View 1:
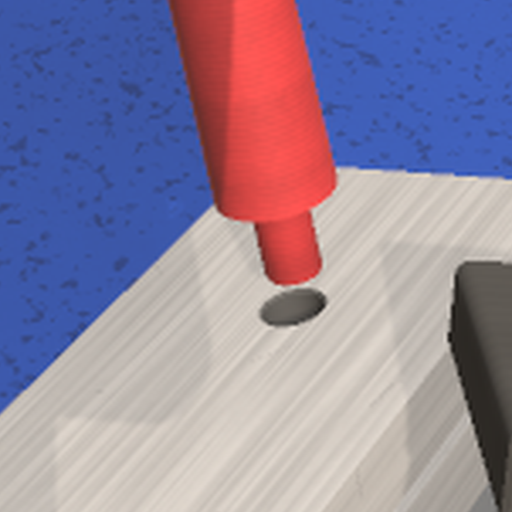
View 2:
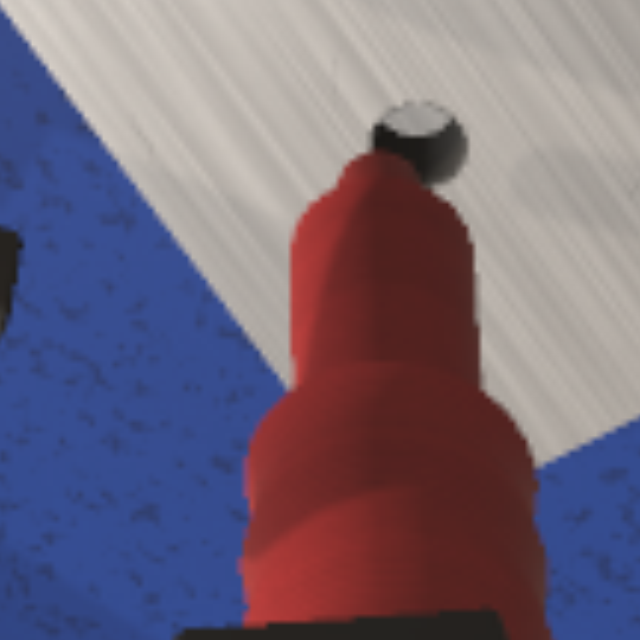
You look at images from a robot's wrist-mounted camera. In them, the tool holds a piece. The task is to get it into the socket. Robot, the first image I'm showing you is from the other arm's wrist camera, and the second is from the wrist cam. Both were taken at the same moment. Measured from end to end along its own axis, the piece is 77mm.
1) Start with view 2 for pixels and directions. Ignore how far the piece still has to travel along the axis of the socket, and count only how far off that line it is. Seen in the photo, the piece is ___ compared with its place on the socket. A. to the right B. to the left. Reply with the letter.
B
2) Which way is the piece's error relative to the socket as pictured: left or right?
Left
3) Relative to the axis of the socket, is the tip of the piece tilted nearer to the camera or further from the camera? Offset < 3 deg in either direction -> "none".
none
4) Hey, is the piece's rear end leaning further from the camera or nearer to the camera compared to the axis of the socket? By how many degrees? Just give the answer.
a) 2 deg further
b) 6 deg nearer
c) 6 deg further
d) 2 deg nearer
a
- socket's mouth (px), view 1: [292, 307]
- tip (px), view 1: [294, 271]
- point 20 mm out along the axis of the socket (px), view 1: [238, 110]
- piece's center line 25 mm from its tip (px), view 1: [233, 9]
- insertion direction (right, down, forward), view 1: [0.28, 0.88, 0.39]
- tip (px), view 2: [379, 185]
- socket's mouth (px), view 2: [418, 146]
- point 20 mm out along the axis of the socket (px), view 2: [429, 313]
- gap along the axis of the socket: 5 mm
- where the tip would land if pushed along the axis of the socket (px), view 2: [378, 148]
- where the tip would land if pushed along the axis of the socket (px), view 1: [307, 317]
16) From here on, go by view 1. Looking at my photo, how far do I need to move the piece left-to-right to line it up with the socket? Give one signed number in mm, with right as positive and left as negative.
-1 mm
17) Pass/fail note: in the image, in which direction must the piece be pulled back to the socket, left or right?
Left
